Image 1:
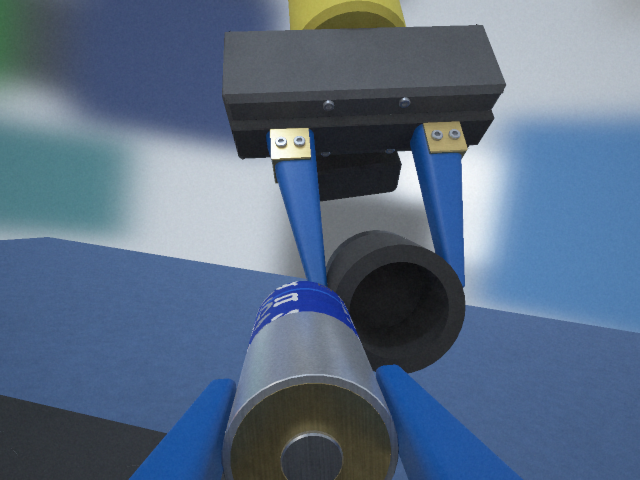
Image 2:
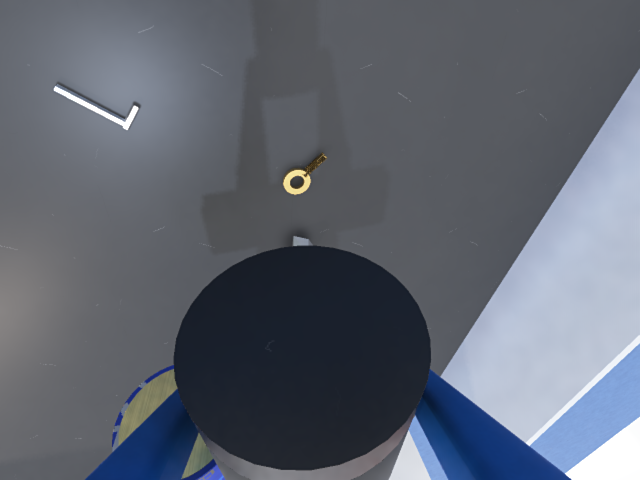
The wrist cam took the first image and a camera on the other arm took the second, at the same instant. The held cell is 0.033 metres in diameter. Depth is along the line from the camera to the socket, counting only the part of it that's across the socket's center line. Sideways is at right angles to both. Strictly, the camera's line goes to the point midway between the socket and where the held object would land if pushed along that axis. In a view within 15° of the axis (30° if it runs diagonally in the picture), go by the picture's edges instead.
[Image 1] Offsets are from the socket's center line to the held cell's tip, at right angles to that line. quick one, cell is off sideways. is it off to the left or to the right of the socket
to the left
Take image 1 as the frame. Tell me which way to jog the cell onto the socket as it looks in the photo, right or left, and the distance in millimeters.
Right, 33.1 millimeters
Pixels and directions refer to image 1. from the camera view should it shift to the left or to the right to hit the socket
to the right
